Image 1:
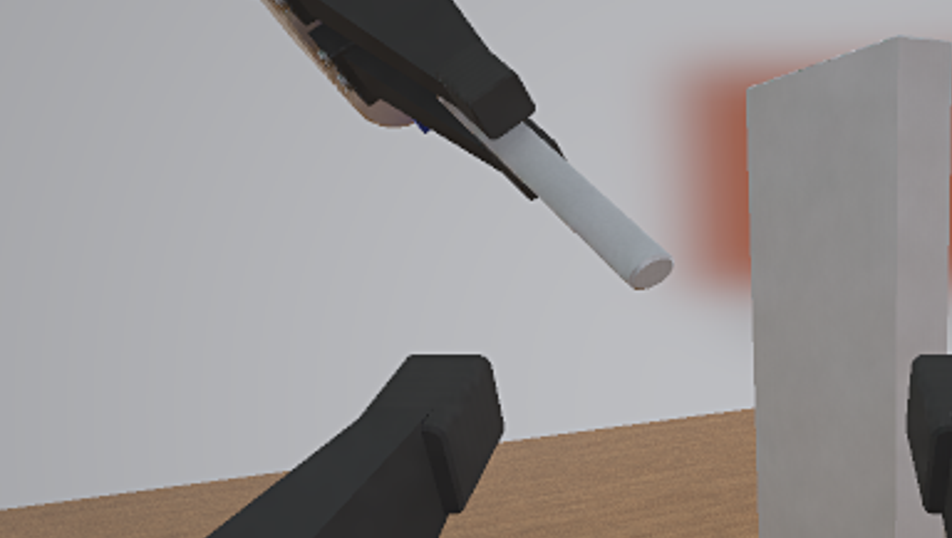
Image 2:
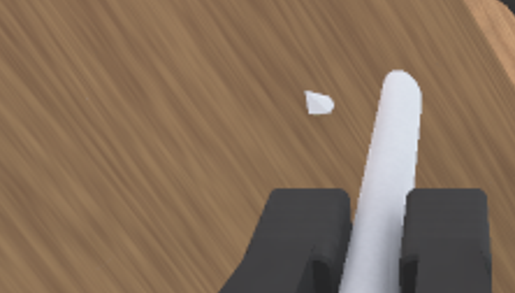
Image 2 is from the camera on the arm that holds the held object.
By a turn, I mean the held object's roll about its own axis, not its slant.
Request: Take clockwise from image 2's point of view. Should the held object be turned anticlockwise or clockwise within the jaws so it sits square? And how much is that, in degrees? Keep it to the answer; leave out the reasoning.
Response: clockwise, 17°
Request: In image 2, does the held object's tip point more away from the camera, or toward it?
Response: away
